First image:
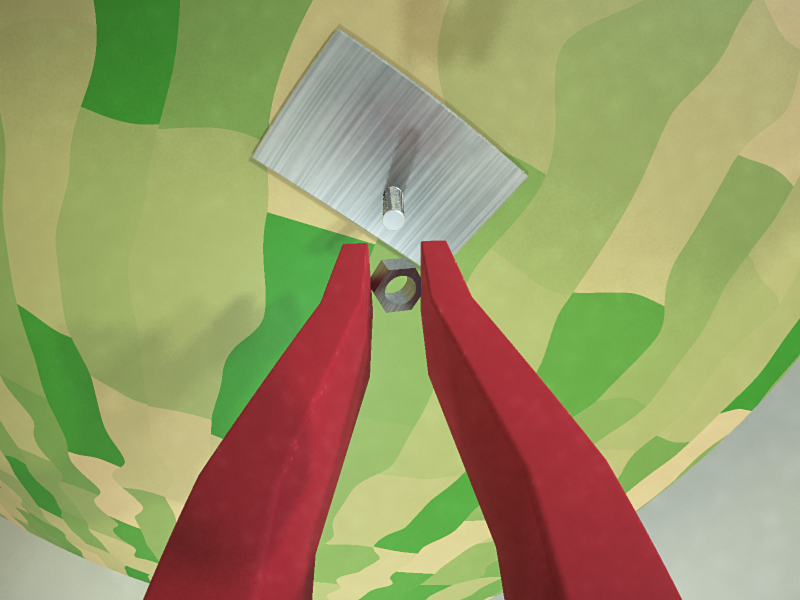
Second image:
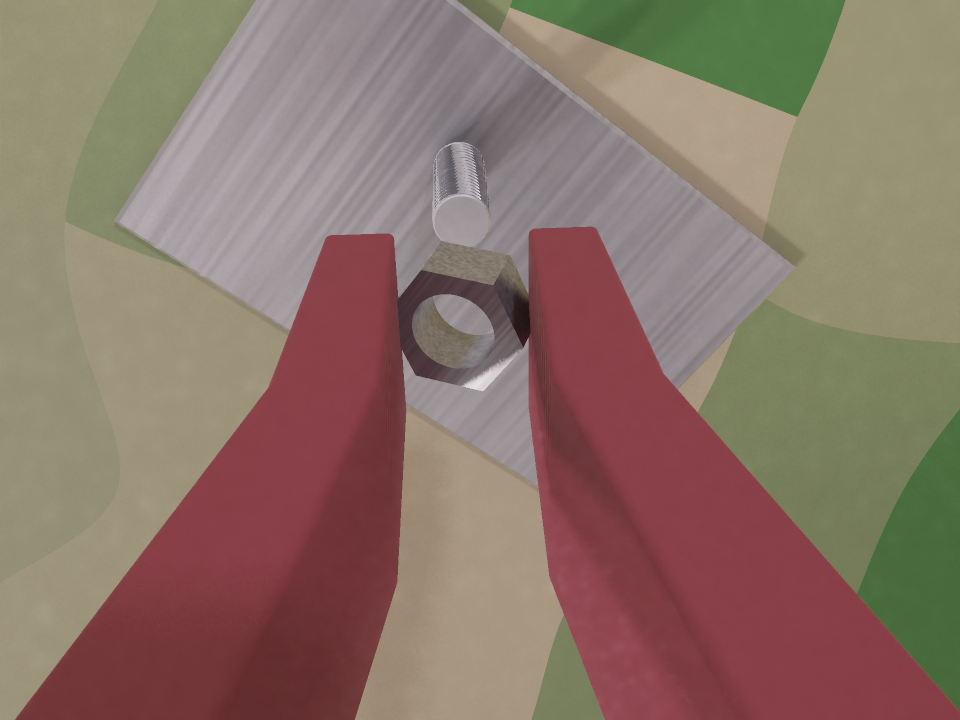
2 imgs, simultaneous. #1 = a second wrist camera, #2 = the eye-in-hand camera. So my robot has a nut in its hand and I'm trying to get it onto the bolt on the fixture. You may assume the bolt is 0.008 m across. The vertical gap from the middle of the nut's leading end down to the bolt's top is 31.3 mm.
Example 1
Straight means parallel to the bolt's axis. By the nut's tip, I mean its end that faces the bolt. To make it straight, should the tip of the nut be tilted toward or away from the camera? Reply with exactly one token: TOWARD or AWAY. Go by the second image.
AWAY
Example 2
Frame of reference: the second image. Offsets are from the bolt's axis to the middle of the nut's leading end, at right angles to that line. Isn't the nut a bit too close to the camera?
Yes
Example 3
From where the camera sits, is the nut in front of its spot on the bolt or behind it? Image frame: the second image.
in front
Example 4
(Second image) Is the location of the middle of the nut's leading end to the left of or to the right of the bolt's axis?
right
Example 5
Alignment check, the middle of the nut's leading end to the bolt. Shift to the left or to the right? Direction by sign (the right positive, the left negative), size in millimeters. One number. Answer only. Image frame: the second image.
-0.8
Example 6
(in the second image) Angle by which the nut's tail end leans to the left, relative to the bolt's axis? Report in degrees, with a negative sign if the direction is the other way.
18
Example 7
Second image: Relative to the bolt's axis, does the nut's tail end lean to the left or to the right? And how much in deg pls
18° left
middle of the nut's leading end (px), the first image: (392,279)
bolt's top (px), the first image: (393,220)
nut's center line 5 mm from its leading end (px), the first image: (398,287)
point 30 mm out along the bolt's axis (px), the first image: (394,266)
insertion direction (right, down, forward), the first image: [-0.03, -0.57, 0.82]
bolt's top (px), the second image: (461,222)
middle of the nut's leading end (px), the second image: (471,299)
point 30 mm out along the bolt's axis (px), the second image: (465,323)
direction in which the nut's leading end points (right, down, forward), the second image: [0.28, -0.53, 0.80]
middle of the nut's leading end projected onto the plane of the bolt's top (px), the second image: (466,197)
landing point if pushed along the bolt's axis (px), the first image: (391,229)
